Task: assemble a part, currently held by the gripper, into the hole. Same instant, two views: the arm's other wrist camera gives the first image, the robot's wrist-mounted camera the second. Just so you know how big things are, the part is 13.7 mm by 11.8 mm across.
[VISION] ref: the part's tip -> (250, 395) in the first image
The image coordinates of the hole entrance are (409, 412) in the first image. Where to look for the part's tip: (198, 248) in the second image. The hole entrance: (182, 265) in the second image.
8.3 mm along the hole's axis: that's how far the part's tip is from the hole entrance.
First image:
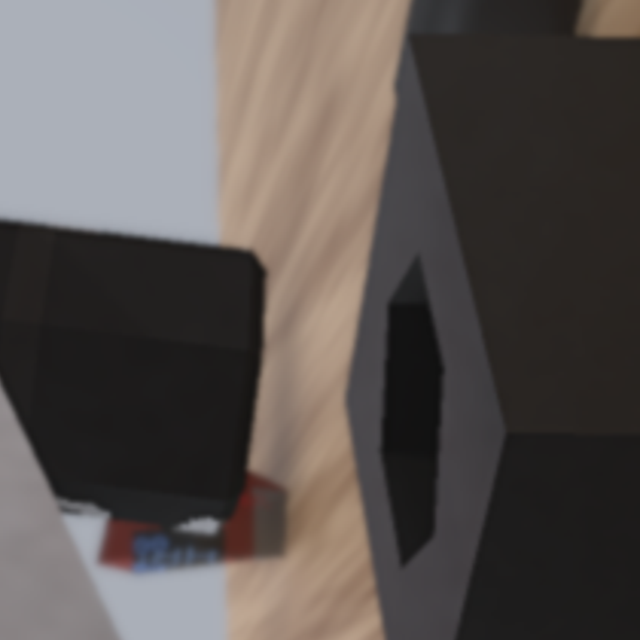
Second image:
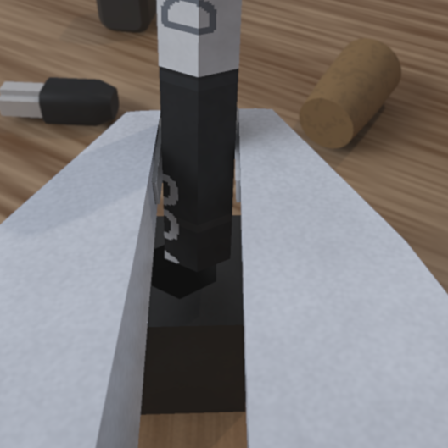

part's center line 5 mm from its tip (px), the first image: (142, 381)
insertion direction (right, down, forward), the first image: [1.00, 0.02, 0.00]
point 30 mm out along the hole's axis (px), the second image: (172, 150)
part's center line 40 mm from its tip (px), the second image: (199, 52)
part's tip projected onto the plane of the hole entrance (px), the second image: (200, 276)
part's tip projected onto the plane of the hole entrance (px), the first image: (429, 398)
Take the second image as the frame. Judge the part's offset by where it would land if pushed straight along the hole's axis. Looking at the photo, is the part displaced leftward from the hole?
No
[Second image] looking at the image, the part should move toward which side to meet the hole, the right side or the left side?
the left side
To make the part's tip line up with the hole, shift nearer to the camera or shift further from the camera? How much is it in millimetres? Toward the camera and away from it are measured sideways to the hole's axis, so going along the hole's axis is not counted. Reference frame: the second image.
further, 3.1 mm
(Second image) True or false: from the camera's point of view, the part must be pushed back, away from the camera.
True
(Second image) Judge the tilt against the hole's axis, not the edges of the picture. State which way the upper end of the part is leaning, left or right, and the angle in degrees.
Right, 2.9 degrees
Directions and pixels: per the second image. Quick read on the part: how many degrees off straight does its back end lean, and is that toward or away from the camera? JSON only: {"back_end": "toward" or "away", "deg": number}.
{"back_end": "away", "deg": 6.6}
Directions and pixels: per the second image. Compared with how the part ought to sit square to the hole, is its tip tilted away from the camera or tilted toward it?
Toward it
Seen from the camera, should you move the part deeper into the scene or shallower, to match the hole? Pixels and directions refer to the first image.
Deeper
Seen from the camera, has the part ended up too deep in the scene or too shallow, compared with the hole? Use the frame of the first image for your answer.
Too shallow
